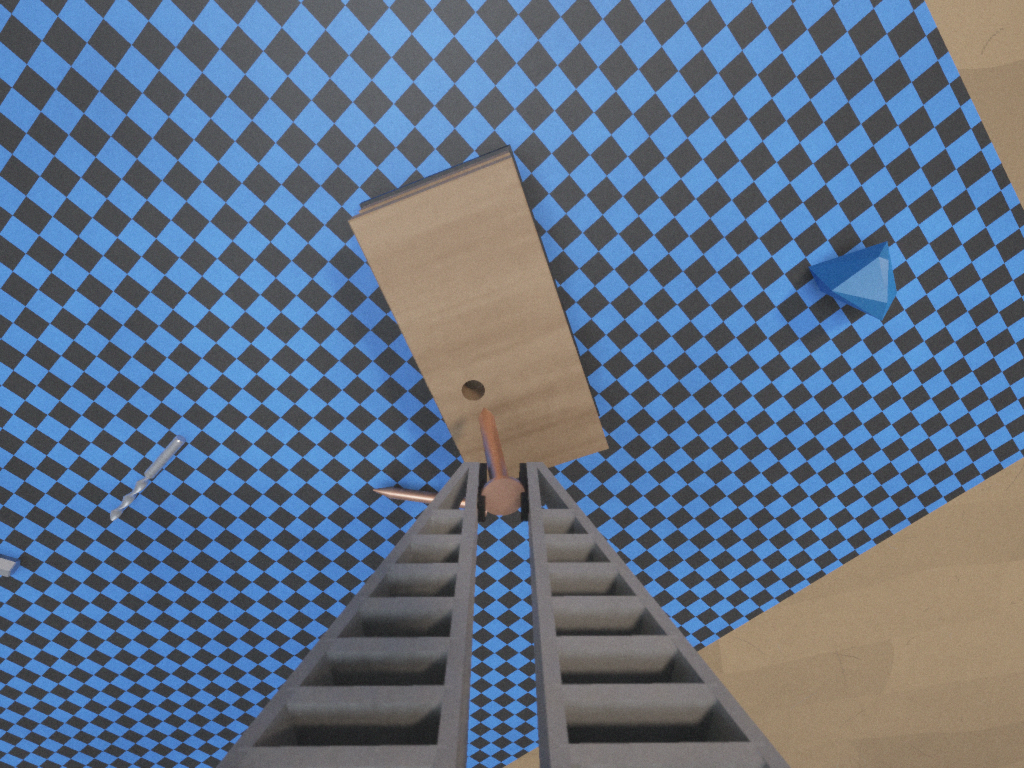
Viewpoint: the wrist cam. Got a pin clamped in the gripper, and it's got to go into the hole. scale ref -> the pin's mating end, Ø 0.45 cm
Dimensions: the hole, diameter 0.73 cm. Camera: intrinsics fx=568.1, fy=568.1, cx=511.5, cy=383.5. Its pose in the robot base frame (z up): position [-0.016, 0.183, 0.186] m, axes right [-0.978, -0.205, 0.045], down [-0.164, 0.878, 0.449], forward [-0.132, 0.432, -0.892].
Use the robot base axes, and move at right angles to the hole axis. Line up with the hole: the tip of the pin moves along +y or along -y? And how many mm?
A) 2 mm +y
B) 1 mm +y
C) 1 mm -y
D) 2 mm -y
B

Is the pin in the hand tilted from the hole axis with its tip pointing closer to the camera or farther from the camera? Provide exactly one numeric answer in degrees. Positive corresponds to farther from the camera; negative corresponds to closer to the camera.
3

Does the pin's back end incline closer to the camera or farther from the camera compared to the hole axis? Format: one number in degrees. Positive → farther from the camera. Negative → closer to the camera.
-3

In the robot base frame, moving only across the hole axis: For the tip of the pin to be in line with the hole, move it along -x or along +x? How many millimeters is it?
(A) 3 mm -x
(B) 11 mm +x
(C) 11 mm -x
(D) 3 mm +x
D

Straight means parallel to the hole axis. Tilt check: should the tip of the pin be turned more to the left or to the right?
right

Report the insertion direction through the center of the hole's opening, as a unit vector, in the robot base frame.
[0.00, 0.00, -1.00]

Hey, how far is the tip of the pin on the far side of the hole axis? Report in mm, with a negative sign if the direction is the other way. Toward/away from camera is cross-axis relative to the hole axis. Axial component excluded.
0

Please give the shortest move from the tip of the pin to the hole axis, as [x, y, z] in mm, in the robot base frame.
[3.3, 0.9, 0.0]

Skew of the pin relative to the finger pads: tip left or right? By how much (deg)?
Left, 7 degrees
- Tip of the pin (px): (484, 408)
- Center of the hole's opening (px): (473, 390)
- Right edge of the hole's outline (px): (484, 390)
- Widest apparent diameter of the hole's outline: 23 px
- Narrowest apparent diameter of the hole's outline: 21 px
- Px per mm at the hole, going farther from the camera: 2.8
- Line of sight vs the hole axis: 27 degrees
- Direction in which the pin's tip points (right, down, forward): [-0.14, -0.40, 0.90]
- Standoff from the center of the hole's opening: 12 mm
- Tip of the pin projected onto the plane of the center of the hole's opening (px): (484, 389)
